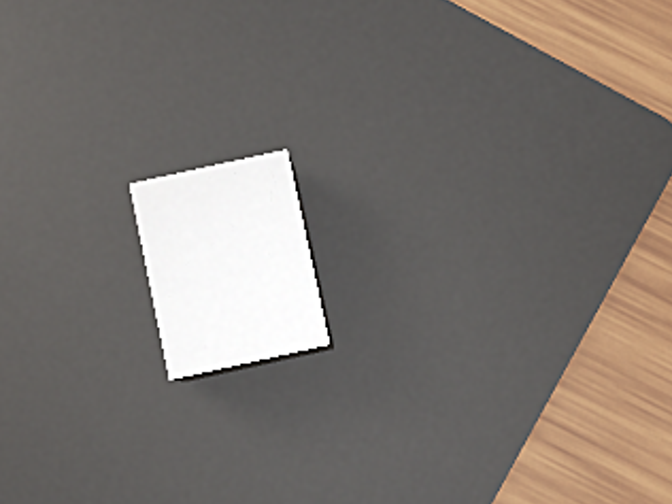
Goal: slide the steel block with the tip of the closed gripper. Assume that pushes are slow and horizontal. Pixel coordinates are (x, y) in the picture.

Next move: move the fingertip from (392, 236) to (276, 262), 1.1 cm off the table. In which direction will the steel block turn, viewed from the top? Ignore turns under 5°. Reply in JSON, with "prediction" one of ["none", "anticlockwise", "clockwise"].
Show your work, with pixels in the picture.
In the picture, it goes mostly left.
The center of mass is at (235, 269).
The push's line passes through the center of mass.
Pushing left, through the center of mass, slides it with almost no turn.
Answer: {"prediction": "none"}
